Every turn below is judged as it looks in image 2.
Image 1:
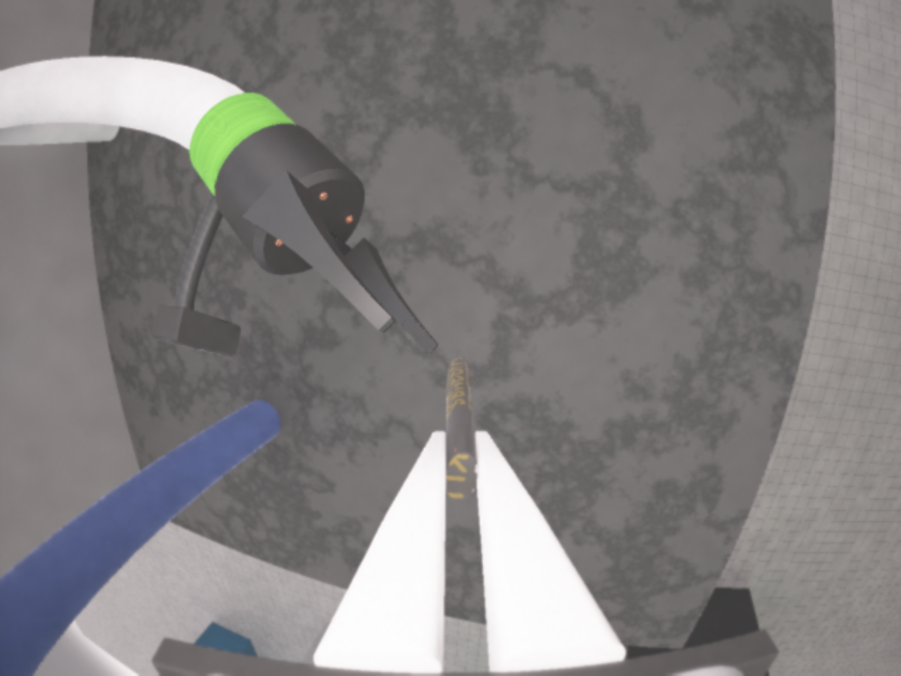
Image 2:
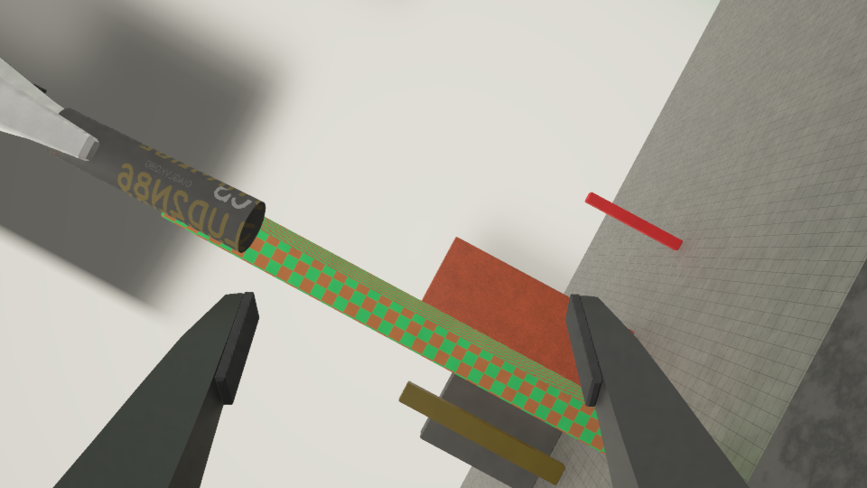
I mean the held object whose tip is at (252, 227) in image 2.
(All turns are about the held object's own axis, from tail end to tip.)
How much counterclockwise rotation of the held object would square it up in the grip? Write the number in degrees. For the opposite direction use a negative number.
-6
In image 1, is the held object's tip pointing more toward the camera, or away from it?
Away
